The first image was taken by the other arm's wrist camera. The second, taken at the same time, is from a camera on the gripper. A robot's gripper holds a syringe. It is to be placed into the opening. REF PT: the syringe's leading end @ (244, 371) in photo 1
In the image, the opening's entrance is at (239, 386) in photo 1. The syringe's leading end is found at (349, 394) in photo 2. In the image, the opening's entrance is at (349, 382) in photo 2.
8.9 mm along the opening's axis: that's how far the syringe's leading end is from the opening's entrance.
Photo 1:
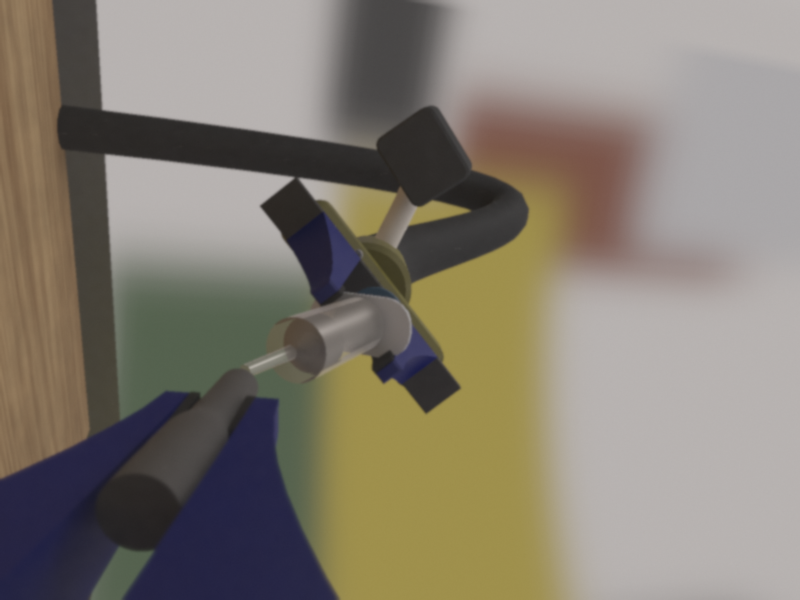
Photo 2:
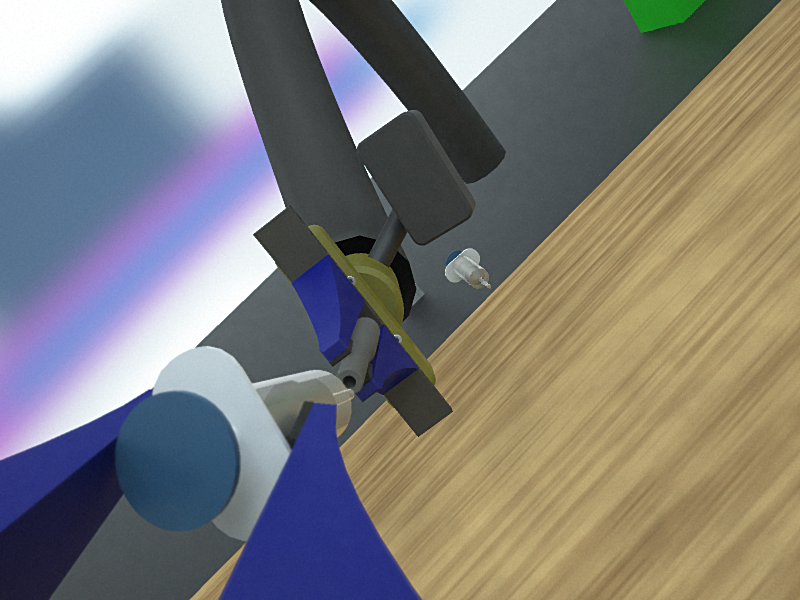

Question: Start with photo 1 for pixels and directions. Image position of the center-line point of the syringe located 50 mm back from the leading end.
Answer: (334, 334)
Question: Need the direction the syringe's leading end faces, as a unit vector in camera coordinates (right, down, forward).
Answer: [-0.34, 0.13, -0.93]
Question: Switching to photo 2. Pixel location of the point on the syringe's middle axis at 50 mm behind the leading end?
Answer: (272, 423)
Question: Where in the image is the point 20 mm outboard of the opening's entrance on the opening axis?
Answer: (340, 408)
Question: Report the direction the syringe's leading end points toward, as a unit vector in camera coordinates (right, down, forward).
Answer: [0.26, 0.02, 0.97]
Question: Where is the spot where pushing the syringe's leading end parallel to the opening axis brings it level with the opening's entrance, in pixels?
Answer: (352, 383)
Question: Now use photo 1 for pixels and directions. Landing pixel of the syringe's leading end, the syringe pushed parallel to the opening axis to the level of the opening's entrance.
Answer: (235, 383)
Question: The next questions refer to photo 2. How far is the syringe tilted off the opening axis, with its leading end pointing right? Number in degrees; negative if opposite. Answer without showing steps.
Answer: 17
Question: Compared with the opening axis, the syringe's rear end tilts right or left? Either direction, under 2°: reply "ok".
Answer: Left
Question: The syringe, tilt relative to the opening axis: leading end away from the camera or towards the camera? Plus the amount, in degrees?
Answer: Away, 11°
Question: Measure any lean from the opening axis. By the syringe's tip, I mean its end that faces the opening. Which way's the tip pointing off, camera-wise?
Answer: Away from the camera.
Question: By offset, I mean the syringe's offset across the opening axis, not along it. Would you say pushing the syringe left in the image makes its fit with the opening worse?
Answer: No
